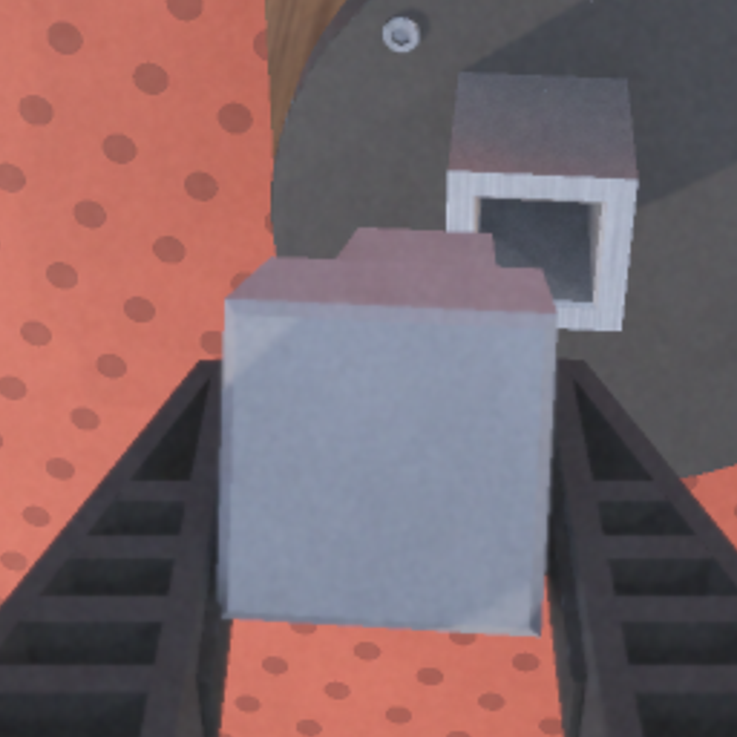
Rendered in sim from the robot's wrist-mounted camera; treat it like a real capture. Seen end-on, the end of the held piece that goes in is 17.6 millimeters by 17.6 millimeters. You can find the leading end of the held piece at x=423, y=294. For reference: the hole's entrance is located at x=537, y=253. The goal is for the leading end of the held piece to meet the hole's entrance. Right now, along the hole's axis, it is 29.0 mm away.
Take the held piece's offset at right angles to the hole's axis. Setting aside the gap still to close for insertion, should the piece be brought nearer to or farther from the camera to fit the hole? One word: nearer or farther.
farther
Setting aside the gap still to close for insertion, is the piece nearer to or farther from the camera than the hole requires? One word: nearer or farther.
nearer
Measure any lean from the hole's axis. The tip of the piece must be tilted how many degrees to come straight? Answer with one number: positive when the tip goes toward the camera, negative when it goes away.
+27°
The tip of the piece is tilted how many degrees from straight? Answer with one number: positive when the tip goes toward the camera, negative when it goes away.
-27°
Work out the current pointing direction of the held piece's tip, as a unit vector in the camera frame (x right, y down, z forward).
[0.06, -0.10, 0.99]
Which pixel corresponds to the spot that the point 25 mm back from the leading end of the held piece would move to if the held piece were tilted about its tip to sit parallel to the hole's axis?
x=407, y=417
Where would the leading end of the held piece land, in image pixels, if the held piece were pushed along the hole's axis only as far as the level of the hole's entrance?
x=436, y=182
